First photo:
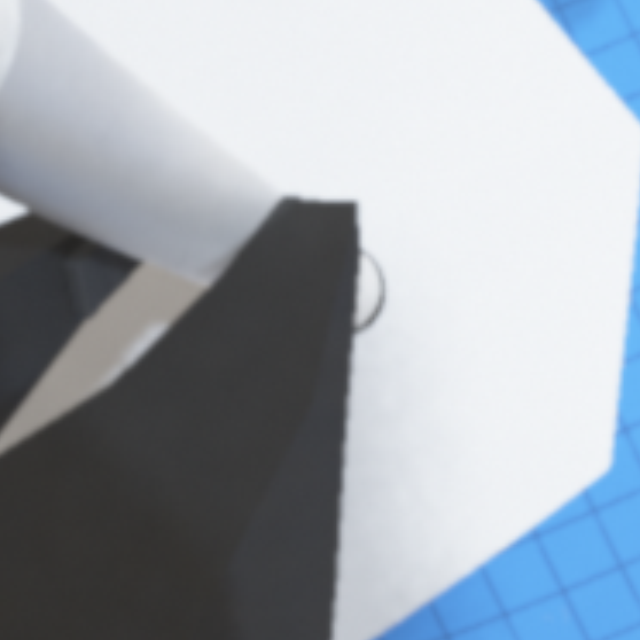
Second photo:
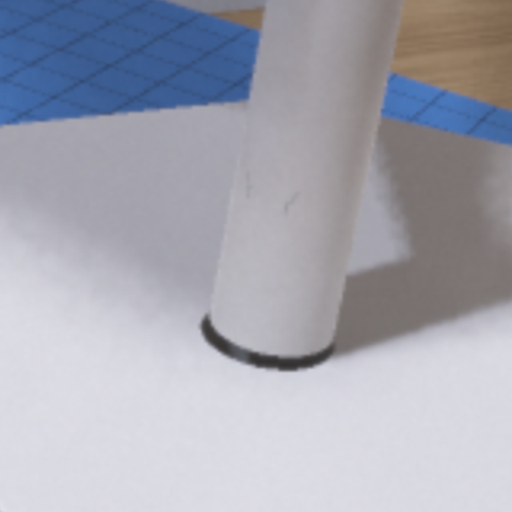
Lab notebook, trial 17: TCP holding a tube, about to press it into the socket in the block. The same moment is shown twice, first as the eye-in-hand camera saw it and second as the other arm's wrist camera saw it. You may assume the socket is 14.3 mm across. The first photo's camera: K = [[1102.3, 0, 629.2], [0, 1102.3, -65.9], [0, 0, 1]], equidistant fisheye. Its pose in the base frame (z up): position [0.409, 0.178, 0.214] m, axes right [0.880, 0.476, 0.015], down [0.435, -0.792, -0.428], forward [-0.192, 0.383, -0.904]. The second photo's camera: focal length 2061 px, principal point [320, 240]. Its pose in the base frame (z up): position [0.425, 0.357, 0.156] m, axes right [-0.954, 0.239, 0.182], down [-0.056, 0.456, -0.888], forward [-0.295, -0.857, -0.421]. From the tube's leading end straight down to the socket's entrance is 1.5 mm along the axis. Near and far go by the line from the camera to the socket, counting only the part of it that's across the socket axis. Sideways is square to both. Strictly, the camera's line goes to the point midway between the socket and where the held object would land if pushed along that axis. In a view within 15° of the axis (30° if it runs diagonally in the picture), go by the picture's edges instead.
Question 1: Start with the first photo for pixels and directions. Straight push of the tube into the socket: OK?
Yes. It's lined up and straight, so slide it straight in.
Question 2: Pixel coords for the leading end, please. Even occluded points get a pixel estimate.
[335, 287]
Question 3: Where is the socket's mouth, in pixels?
[338, 290]
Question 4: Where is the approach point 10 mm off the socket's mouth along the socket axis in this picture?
[321, 281]
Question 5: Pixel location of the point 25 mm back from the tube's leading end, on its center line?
[288, 261]
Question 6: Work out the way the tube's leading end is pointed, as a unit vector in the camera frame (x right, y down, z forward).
[-0.02, 0.43, 0.90]
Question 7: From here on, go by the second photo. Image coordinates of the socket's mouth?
[267, 336]
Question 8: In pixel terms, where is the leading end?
[271, 324]
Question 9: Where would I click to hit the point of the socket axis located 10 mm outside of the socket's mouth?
[284, 251]
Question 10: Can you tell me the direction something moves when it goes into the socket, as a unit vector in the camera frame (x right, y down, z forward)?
[-0.18, 0.89, 0.42]
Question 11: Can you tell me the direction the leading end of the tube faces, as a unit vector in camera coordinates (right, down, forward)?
[-0.18, 0.89, 0.42]
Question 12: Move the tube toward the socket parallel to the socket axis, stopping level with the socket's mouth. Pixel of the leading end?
[269, 337]
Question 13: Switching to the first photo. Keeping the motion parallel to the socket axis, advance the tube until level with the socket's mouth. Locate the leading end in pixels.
[338, 288]
